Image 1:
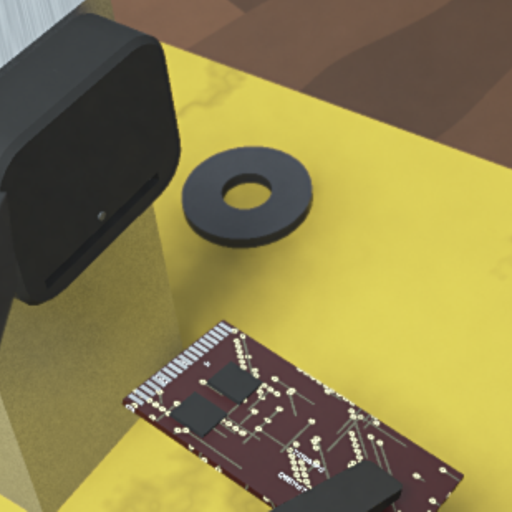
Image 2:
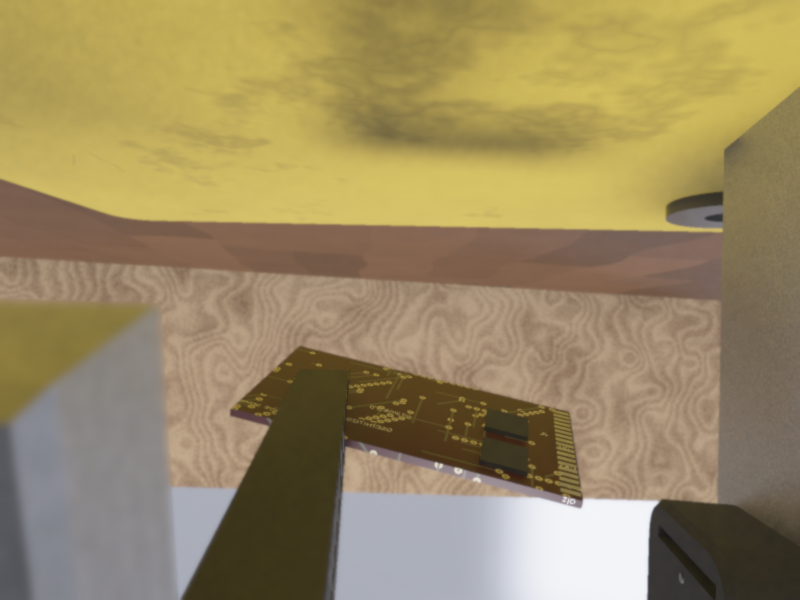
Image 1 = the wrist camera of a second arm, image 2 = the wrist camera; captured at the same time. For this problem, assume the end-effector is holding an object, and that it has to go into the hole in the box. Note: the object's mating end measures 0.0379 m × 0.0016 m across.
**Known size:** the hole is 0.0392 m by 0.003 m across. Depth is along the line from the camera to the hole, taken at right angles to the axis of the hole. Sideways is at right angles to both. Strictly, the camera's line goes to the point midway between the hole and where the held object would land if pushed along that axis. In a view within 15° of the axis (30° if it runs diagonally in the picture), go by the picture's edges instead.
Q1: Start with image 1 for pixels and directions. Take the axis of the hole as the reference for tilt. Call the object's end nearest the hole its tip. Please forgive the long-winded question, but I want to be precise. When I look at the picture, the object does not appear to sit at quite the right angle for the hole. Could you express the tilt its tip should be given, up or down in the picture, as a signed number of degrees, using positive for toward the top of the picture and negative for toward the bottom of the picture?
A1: -6°
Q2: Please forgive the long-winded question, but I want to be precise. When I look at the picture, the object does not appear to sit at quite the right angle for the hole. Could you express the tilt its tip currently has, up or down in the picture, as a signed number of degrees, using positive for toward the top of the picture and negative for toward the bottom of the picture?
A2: +6°
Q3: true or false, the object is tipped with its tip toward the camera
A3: true
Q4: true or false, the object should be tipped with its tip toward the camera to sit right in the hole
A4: false
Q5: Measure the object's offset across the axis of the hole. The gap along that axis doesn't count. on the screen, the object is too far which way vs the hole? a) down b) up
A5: a
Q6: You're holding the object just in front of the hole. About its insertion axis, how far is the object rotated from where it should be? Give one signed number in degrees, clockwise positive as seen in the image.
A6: +19°
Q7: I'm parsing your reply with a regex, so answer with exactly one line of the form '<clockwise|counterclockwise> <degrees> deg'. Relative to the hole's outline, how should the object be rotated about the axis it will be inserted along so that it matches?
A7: counterclockwise 19 deg
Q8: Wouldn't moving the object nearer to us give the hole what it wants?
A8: Yes
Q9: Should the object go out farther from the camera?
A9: No
